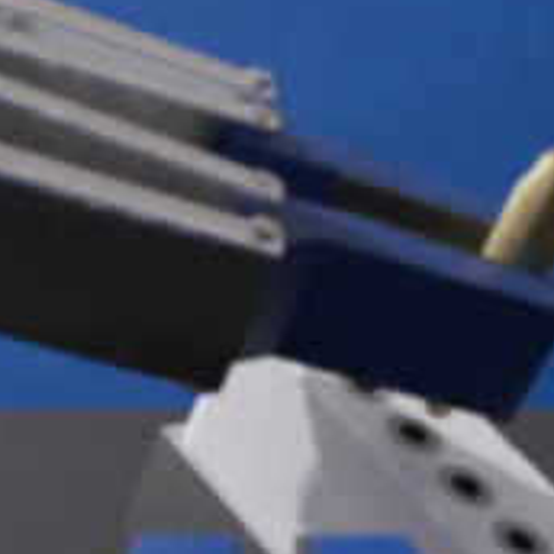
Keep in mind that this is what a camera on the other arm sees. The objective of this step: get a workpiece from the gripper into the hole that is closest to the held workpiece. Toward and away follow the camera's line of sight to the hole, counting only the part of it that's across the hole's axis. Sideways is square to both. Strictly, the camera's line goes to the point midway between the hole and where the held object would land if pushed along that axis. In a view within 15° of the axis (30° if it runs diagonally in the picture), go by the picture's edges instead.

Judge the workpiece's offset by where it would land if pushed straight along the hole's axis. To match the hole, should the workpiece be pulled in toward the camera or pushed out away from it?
Pushed out
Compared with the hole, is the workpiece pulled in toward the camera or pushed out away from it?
Pulled in
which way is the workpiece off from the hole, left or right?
right
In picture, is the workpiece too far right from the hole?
Yes
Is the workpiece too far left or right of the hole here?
right
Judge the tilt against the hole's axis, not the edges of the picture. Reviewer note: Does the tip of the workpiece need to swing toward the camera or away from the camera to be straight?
The tip needs to swing 2.3° toward the camera.
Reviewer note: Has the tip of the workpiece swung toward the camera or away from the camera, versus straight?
The tip has swung 2.3° away from the camera.
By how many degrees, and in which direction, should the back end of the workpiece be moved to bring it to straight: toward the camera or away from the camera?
2.3°, away from the camera
